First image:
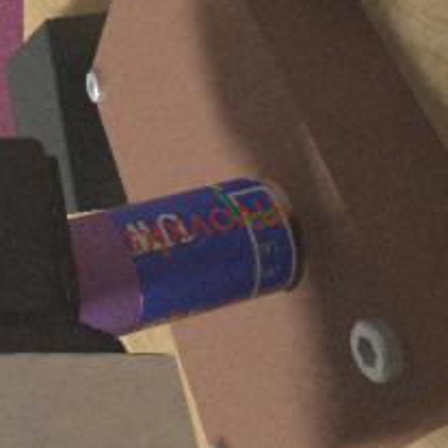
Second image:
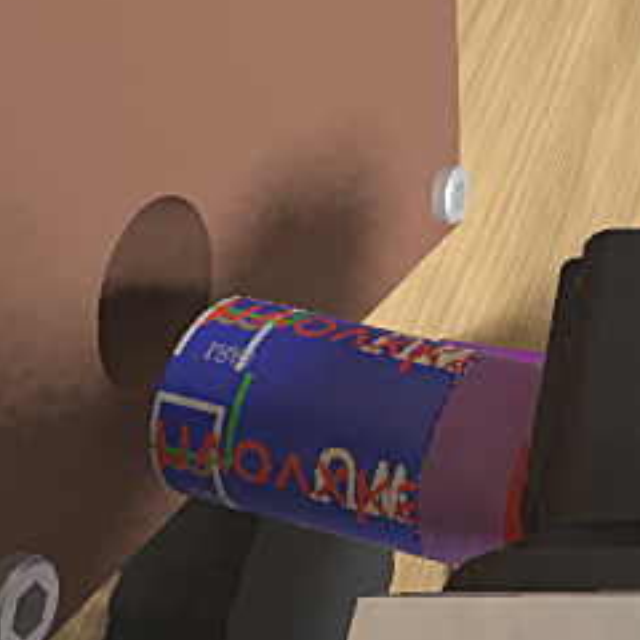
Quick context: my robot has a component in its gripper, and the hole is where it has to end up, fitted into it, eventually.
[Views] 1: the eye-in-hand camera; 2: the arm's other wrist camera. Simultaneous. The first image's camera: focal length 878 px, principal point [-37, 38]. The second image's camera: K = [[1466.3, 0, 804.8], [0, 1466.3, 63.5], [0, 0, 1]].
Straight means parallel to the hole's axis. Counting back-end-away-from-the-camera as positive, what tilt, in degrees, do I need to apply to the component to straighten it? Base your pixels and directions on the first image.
5.6 degrees

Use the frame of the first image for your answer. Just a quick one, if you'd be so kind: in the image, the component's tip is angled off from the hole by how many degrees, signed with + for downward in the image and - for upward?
-4.9°

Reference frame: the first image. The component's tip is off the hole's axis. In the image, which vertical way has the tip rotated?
Up

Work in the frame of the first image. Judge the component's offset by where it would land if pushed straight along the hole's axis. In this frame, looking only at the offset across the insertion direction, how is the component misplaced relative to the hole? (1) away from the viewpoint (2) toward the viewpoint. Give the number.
2

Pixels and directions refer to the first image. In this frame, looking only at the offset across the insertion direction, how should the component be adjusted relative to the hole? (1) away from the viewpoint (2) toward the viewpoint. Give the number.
1
